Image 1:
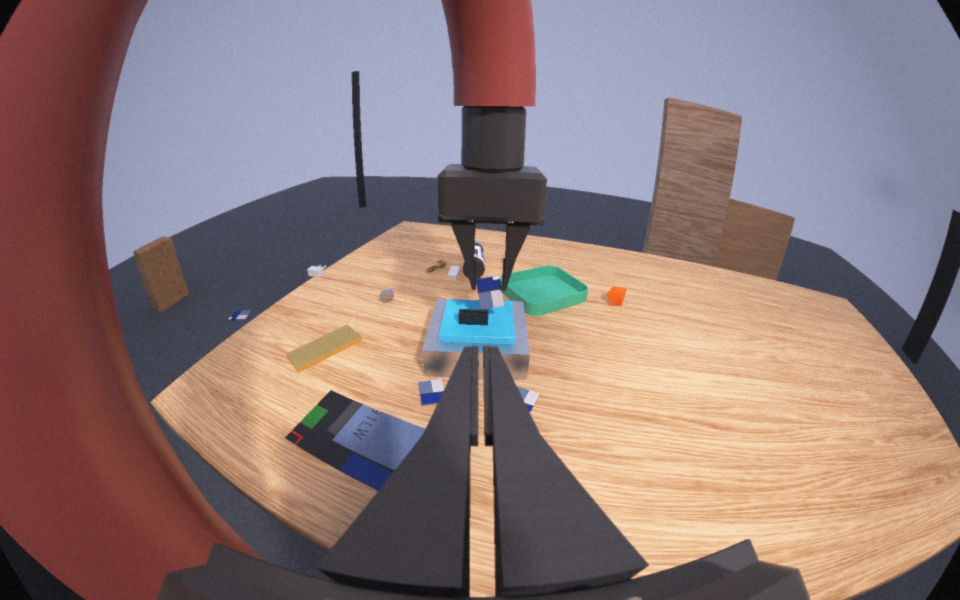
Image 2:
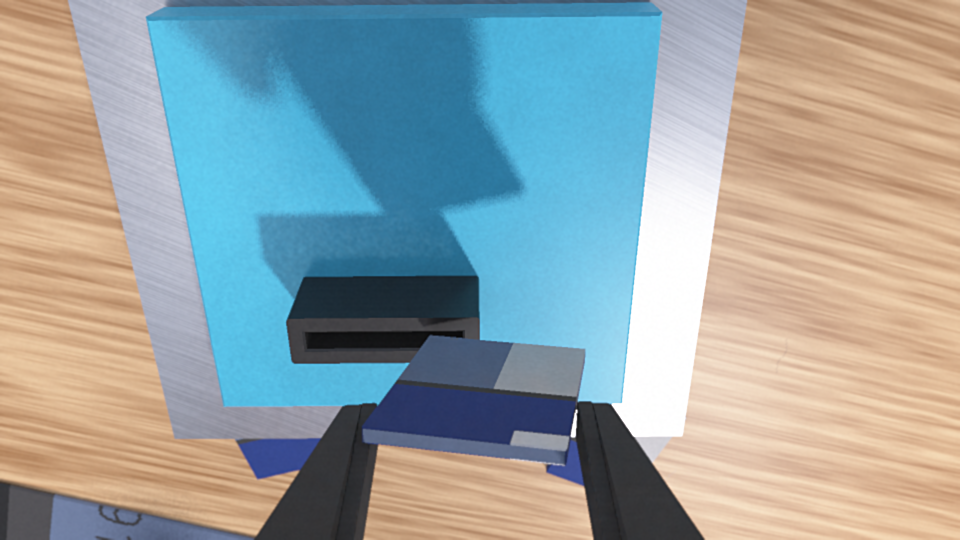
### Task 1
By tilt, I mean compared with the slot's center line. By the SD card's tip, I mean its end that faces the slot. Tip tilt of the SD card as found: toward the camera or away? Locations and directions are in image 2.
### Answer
As found, the tip is tilted 12° away from the camera.
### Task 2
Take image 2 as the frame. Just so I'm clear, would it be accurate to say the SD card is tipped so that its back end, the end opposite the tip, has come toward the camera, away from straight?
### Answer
Yes
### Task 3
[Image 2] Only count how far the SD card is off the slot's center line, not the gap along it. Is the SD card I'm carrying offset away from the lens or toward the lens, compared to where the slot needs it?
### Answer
It's offset toward the lens.
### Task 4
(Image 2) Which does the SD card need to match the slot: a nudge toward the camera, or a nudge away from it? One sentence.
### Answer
It needs a nudge away from the camera.
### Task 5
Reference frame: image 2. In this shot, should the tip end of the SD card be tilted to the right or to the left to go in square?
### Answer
It should be tilted to the left.
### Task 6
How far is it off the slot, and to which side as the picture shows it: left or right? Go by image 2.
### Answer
19 mm to the right
